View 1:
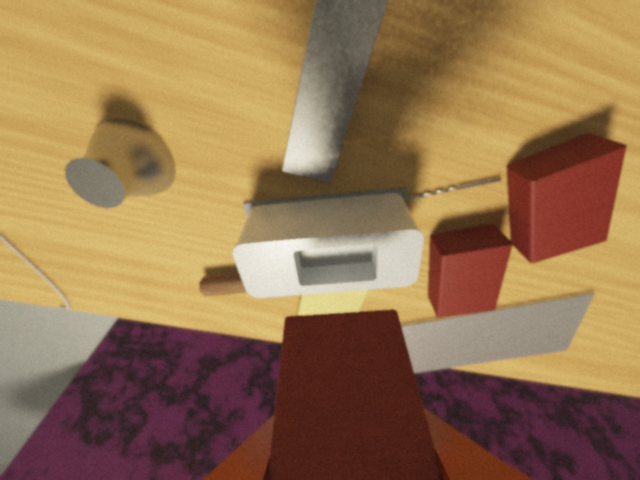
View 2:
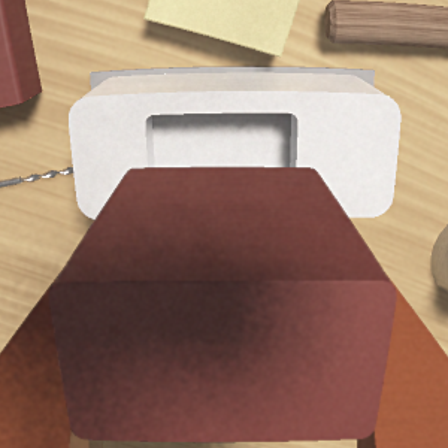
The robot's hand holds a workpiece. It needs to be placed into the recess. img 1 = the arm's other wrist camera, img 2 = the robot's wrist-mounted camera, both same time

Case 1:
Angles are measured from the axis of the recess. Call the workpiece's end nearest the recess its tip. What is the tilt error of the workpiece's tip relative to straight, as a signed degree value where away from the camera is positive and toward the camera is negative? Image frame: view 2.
+4°
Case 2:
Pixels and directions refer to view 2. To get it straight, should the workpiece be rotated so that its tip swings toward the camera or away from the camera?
Toward the camera
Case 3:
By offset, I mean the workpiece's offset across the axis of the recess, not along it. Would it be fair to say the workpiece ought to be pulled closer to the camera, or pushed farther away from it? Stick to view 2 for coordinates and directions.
pulled
